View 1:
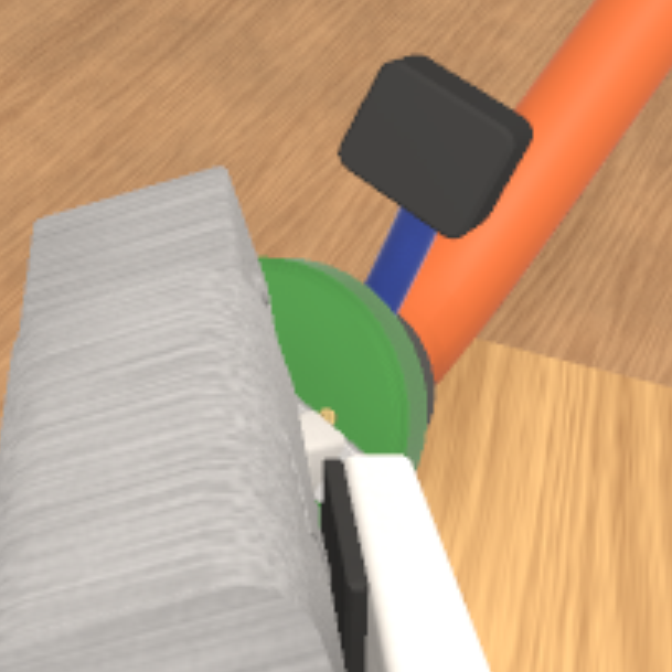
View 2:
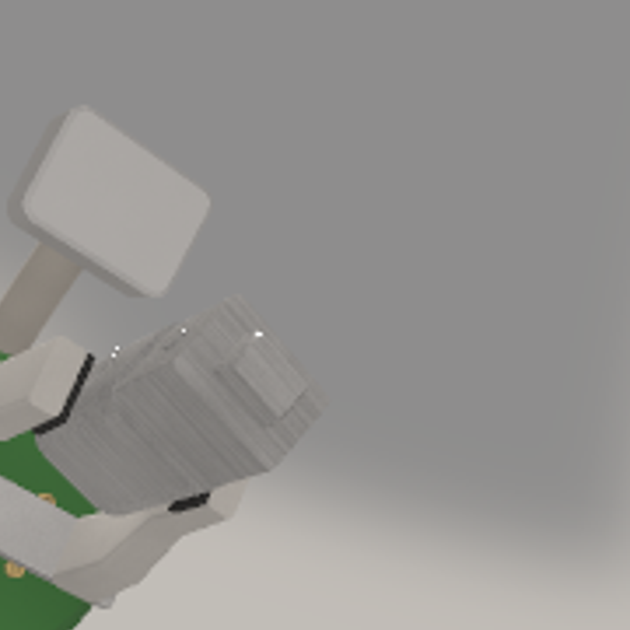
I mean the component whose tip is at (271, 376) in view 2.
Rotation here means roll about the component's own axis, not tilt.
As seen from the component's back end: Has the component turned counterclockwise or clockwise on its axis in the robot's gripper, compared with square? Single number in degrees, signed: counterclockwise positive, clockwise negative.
+17
